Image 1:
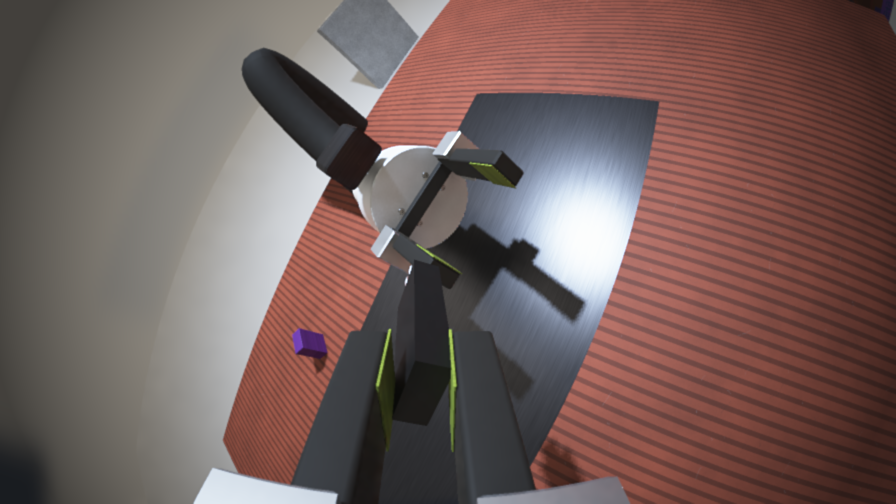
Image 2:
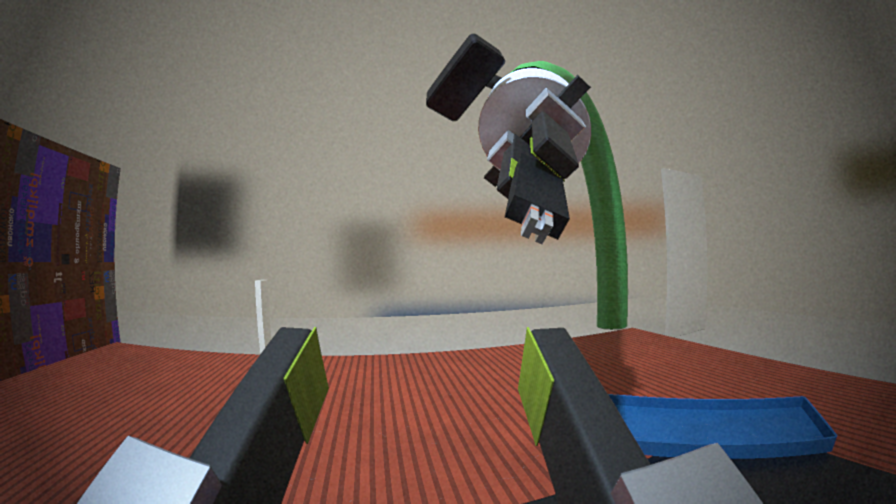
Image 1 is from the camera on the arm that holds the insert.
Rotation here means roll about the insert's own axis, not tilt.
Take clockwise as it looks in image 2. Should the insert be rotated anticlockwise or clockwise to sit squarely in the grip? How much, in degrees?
19 degrees clockwise
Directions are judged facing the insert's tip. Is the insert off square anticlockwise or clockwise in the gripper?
anticlockwise
